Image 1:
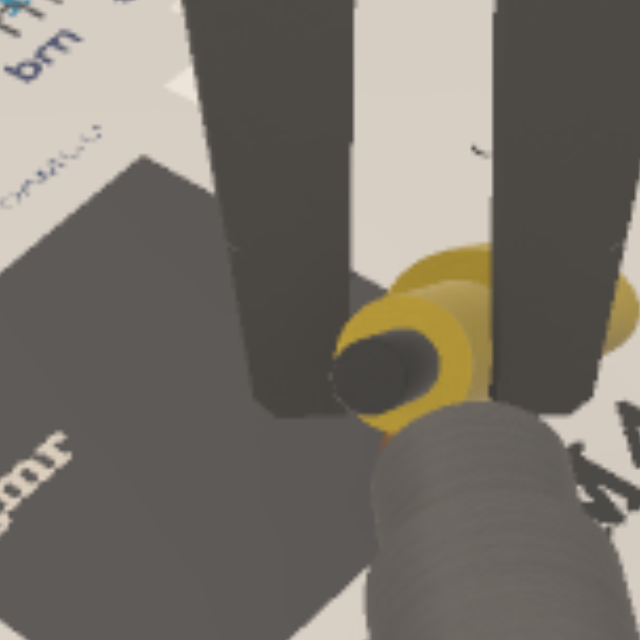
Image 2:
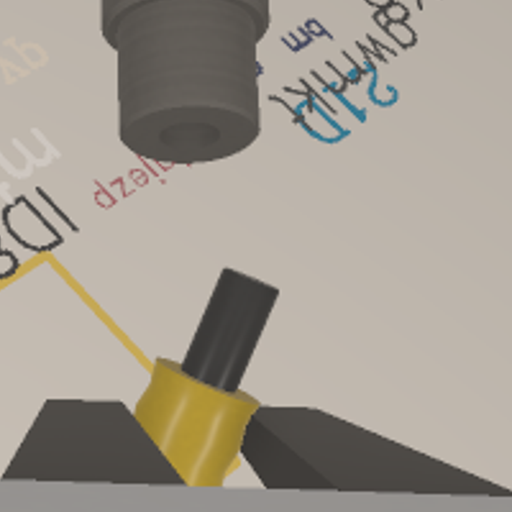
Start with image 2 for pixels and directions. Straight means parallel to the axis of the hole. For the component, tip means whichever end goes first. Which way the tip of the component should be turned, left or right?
It should be turned to the left.

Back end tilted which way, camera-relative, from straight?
Away from the camera.

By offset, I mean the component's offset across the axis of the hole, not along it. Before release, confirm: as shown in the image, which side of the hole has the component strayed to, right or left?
Right

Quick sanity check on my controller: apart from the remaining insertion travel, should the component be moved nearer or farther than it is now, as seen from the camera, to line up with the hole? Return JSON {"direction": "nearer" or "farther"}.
{"direction": "nearer"}

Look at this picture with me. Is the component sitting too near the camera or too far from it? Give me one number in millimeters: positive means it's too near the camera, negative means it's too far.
-2.4 mm

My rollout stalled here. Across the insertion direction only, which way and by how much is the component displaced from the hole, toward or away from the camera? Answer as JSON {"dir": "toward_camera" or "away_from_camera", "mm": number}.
{"dir": "away_from_camera", "mm": 2.4}
